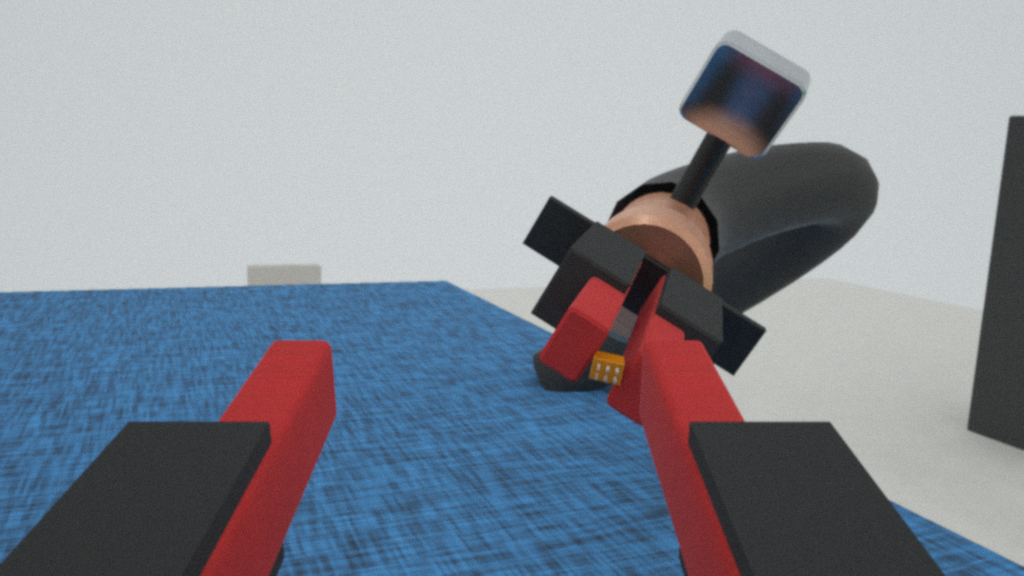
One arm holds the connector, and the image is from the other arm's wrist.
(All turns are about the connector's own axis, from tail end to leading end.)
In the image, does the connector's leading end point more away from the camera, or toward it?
Toward
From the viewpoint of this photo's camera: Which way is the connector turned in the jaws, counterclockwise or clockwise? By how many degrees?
20° counterclockwise
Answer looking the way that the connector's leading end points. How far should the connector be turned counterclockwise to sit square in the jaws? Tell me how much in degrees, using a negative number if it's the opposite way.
+20
